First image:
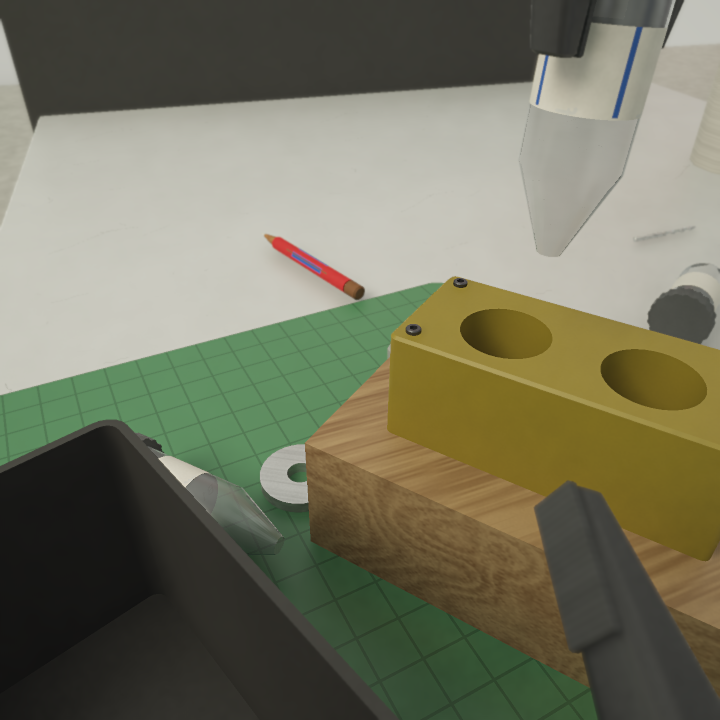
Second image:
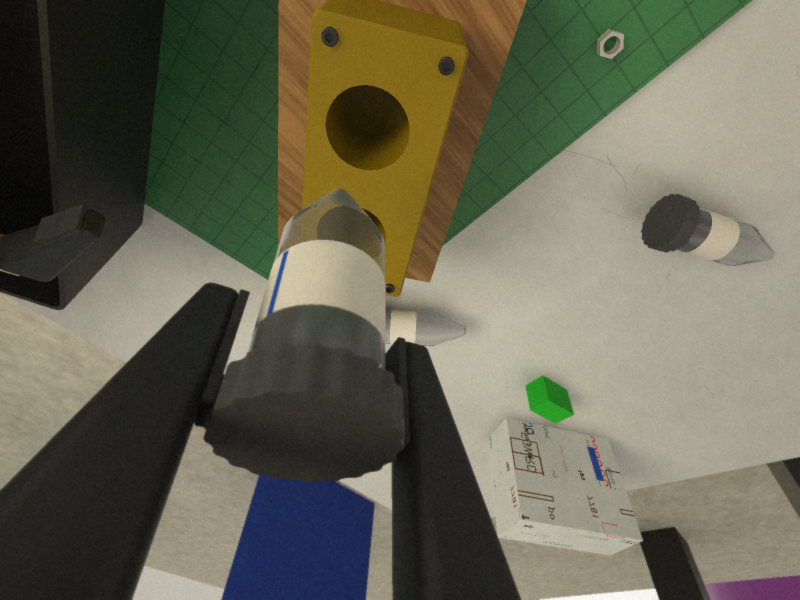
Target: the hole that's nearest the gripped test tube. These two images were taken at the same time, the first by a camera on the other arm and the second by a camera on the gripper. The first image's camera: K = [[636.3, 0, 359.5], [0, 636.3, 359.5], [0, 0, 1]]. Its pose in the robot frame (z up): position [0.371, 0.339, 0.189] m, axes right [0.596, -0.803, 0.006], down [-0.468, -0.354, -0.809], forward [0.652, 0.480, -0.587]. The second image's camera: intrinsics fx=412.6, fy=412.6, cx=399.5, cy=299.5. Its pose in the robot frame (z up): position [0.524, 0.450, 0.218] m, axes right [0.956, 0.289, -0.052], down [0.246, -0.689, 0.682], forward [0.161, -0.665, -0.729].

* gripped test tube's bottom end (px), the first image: (548, 252)
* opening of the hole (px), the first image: (505, 332)
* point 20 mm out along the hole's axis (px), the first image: (516, 271)
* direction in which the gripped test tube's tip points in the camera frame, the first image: [-0.07, 0.84, 0.54]
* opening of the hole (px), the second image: (367, 130)
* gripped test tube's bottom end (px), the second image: (340, 198)
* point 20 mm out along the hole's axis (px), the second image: (359, 157)
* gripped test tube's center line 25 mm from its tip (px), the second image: (332, 255)
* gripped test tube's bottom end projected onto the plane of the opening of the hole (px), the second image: (354, 153)
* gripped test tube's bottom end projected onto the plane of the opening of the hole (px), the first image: (529, 346)
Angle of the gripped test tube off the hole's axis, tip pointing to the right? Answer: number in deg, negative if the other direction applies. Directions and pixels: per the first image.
-2.6
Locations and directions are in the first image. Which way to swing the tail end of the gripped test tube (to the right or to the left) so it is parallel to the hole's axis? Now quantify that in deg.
2.6 degrees left
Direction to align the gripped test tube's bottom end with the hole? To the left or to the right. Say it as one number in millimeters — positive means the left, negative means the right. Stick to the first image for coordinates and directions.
7.4
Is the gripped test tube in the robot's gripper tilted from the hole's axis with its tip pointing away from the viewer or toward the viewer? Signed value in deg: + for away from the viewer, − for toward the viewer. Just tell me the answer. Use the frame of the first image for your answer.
-4.4
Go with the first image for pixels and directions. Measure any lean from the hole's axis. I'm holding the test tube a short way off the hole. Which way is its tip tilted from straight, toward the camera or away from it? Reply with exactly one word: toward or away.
toward
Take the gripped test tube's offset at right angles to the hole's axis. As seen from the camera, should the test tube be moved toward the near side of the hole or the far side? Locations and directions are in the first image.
far
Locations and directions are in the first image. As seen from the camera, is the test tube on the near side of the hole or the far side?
near
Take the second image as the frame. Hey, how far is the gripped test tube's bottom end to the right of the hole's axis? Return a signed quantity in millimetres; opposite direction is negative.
-1.9
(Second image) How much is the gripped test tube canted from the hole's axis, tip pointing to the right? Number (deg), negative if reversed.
-5.1
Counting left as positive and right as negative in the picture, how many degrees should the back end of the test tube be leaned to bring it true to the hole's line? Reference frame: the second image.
5.1°
